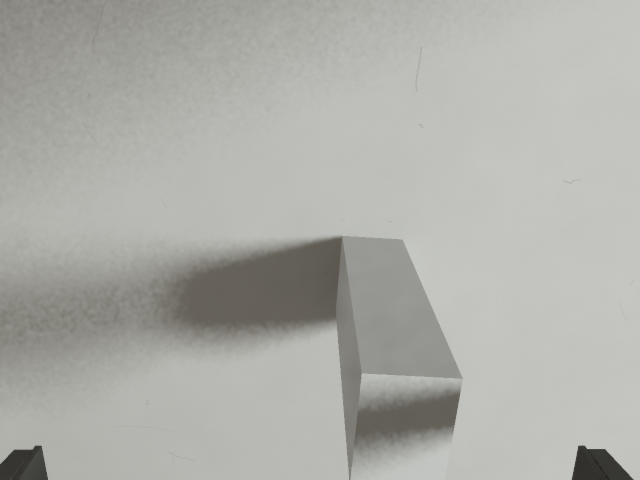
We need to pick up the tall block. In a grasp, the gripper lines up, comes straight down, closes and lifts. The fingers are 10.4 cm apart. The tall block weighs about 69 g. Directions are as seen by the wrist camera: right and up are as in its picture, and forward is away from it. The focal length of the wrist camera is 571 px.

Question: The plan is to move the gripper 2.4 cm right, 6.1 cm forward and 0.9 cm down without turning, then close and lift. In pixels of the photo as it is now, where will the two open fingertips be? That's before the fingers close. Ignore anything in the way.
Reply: (221, 418) and (561, 418)

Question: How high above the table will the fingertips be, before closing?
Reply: 6.7 cm

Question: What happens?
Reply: It's held firmly, and lifts cleanly.

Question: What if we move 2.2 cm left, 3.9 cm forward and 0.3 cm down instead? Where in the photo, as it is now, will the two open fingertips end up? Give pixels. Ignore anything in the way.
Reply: (34, 421) and (425, 421)

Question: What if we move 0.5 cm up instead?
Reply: (47, 444) and (572, 443)
